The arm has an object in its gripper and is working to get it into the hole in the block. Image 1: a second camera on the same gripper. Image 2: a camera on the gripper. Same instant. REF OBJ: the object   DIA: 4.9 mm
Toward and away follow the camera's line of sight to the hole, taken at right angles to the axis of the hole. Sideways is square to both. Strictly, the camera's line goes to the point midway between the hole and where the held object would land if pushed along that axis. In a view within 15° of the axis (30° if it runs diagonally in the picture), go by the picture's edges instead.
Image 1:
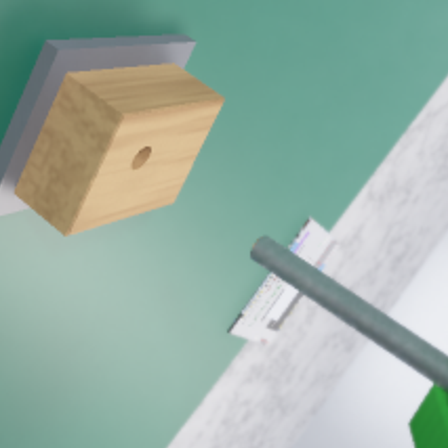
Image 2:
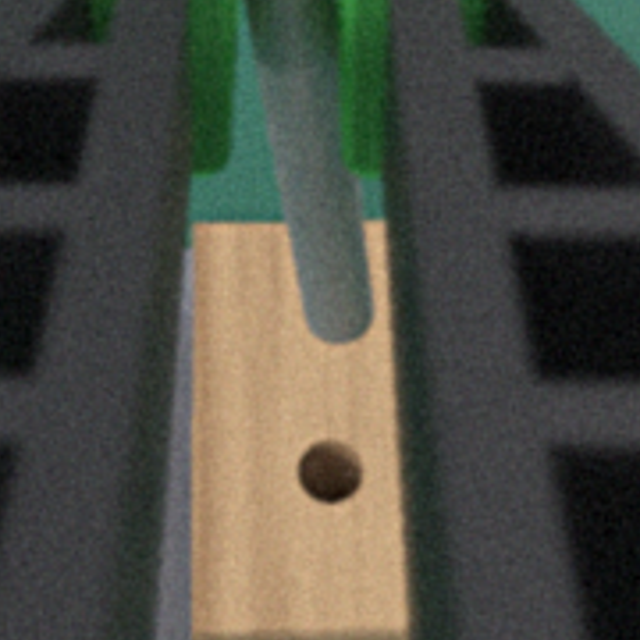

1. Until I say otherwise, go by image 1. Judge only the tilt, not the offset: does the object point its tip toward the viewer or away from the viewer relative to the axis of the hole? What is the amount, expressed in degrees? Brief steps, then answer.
If it were straight, the object would be seen about 73° from end-on
It's seen about 68° from end-on
Its rear end leans 73 - 68 = 5° toward the viewer, so its tip points away from the viewer
So: 5 degrees away
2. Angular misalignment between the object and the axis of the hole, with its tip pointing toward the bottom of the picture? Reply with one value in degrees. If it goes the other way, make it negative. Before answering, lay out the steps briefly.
Tip at [258, 246]
30 mm back along its center line: [405, 345]
If it were straight, that would be at [401, 355]
The difference has a component of 9.9 px toward the top of the picture
At about 6.31 px/mm, that's 9.9 / 6.31 = 1.6 mm
Its rear end leans asin(1.6 / 30) = 3° that way, so its tip points toward the bottom of the picture
So: 3
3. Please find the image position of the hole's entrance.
[141, 158]
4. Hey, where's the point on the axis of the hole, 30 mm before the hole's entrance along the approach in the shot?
[267, 253]
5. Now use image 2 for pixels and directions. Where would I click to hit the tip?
[339, 313]
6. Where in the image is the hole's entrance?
[330, 471]
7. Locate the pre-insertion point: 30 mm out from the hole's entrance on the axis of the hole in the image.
[339, 300]
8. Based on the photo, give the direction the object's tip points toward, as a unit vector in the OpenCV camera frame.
[0.07, 0.54, 0.84]
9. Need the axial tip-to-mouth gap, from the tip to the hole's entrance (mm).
27.8
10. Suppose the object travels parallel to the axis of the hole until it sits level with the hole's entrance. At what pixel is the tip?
[331, 470]
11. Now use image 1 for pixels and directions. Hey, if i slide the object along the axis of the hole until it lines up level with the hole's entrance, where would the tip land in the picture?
[141, 158]
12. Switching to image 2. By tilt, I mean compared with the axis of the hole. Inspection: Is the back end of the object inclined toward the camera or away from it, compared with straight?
The back end is inclined 4° toward the camera.
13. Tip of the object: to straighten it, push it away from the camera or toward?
Toward
